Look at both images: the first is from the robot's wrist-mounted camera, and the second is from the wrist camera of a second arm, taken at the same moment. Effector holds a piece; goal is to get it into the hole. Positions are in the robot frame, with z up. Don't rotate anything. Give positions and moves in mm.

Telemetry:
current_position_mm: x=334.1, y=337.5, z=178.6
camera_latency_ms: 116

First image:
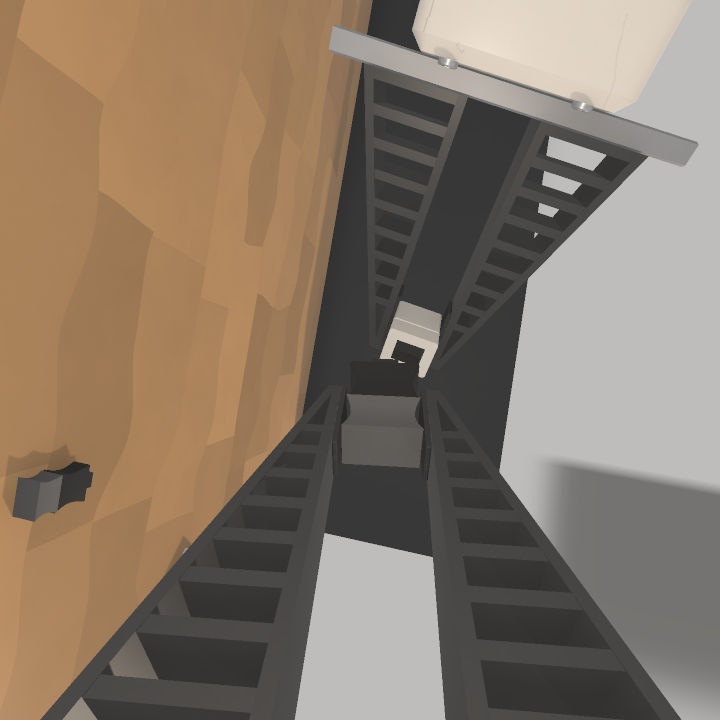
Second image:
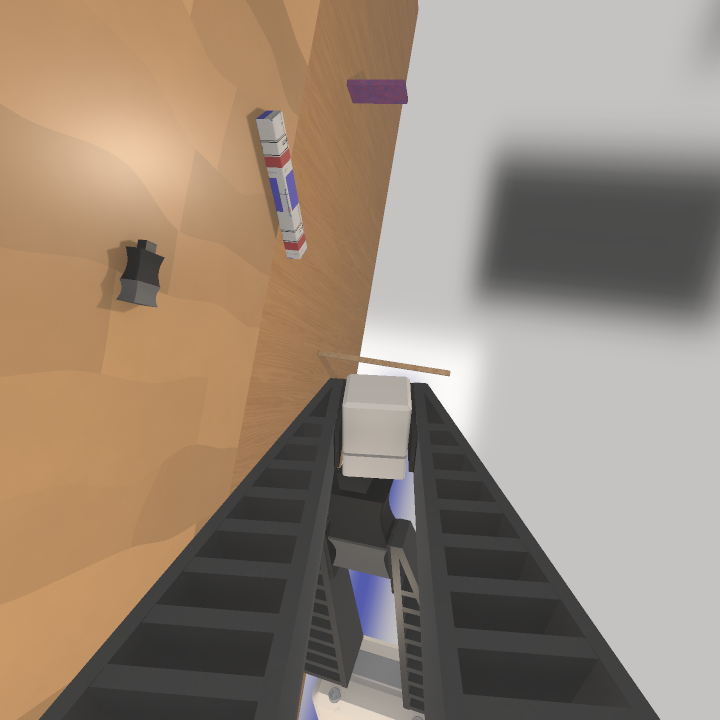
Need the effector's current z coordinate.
178.6
